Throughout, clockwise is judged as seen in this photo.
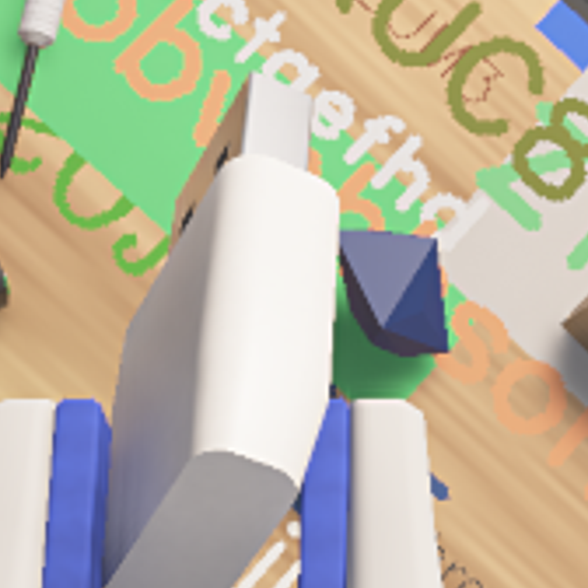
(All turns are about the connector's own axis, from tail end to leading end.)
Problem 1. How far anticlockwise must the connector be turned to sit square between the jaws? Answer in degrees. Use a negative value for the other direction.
28.6

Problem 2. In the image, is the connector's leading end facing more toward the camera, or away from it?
Away
